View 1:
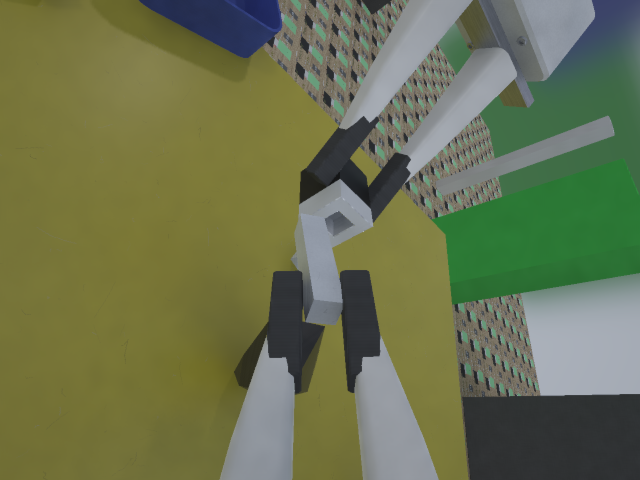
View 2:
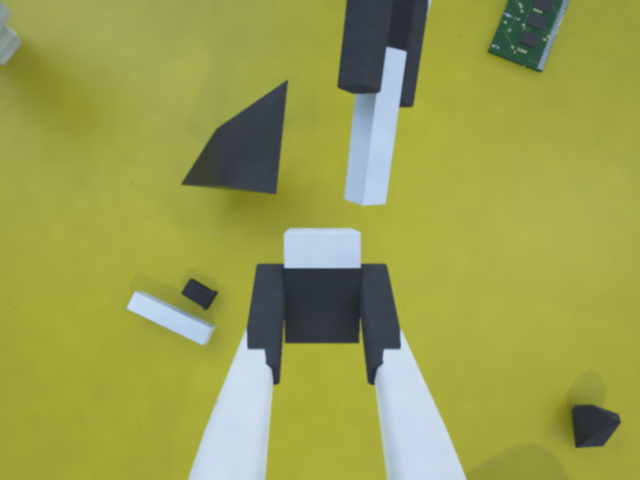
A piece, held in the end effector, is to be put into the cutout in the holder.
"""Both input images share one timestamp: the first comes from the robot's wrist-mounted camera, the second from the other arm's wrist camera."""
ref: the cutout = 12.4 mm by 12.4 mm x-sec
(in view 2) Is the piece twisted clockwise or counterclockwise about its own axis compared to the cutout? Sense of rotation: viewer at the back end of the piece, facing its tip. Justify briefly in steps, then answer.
Across its tip, its midline runs from [353, 202] to [375, 200]
Matched to the cutout, that would run from [350, 200] to [379, 202]
So it's rolled about 33° counterclockwise
Final answer: counterclockwise
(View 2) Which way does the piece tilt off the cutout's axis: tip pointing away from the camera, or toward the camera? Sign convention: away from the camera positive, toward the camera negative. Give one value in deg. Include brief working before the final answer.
If it were straight, the piece would be seen about 91° from end-on
It's seen about 79° from end-on
Its back end leans 91 - 79 = 12° toward the camera, so its tip points away from the camera
Final answer: 12
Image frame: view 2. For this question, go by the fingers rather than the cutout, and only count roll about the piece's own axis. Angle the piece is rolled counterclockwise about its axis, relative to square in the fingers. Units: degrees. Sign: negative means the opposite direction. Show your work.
Across its tip, its midline runs from [353, 202] to [375, 200]
Square in the fingers, that would run from [356, 203] to [372, 200]
So it's rolled about 16° clockwise
Final answer: -16
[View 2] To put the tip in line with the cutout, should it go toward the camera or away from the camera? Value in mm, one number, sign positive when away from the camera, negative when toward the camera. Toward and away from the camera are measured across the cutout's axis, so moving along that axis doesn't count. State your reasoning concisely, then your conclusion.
View 2: tip at [364, 201], cutout at [321, 230]
View 1: tip at [309, 225], cutout at [336, 224]
Let g be the gap along the axis, d the offset away from view 2's camera, and s the offset to the right in view 2
s ≈ 15.9 mm
In view 2 it looks 10.8 mm out along the axis: 1.0 g + 0.05 d = 10.8
In view 1 it looks -11.9 mm across the axis (right is positive): -0.86 d - 0.52 s = -11.9
Solving: g = 10.6 mm, d = 4.2 mm
Final answer: -4.2
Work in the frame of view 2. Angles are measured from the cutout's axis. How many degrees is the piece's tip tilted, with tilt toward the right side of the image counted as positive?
-6°
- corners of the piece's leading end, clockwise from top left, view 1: [300, 213], [324, 217], [317, 237], [294, 233]
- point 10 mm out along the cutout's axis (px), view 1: [336, 240]
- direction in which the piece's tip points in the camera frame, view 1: [-0.11, -0.60, 0.80]
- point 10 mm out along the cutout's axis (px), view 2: [321, 203]
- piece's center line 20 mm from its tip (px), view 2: [371, 146]
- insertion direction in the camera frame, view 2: [0.00, 1.00, 0.08]
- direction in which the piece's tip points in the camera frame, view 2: [-0.08, 0.95, 0.30]
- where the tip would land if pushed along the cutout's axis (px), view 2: [364, 229]
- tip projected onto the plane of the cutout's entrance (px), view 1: [309, 208]
